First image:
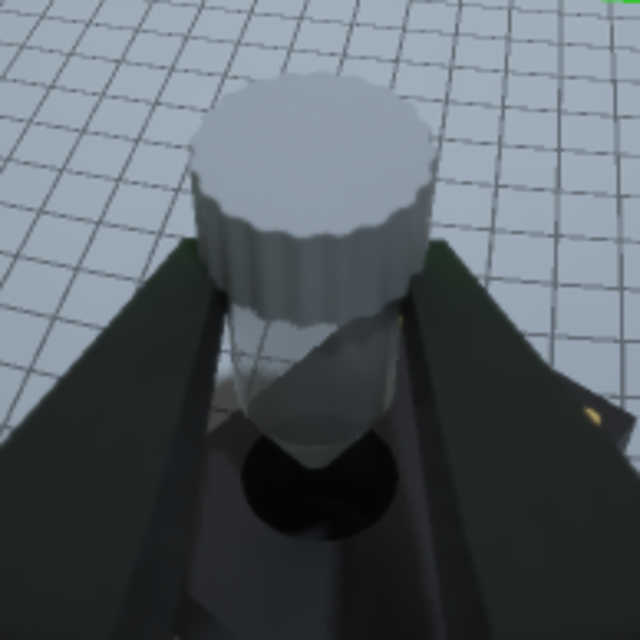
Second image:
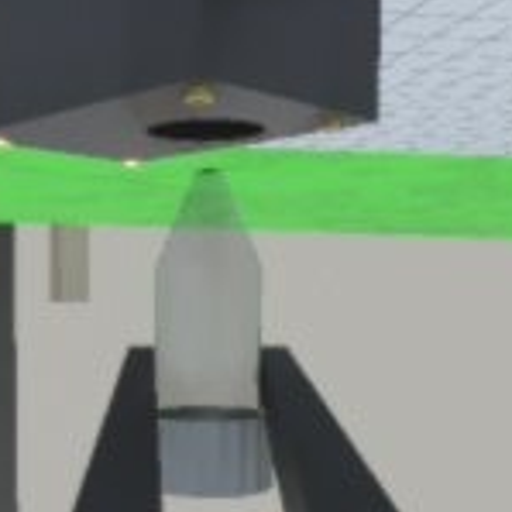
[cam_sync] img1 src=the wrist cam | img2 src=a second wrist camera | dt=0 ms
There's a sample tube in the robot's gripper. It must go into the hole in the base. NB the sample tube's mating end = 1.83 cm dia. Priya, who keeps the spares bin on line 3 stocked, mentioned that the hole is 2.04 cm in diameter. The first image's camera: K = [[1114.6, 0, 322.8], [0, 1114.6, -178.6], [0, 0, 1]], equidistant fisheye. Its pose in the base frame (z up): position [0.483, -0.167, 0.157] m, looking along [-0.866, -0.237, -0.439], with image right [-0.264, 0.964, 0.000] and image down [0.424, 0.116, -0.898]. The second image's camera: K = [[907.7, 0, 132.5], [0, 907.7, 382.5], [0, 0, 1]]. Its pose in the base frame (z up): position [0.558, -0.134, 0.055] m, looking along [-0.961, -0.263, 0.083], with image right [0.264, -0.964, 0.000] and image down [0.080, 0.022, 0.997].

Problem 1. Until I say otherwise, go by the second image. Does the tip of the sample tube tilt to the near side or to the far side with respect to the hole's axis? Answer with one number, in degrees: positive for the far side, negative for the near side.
0
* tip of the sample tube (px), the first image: (315, 453)
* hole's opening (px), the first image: (319, 475)
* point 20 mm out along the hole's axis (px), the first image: (319, 392)
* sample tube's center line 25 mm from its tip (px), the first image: (314, 337)
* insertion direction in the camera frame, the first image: [0.00, 0.90, 0.44]
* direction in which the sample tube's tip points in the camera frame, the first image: [0.00, 0.90, 0.44]
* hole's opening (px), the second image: (205, 130)
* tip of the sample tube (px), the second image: (209, 170)
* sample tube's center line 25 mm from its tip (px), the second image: (207, 318)
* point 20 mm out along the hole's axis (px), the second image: (204, 249)
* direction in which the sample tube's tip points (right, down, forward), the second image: [0.00, -1.00, -0.08]
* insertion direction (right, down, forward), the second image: [0.00, -1.00, -0.08]
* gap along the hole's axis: 6.8 mm
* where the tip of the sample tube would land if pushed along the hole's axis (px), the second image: (209, 130)
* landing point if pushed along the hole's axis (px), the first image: (315, 479)
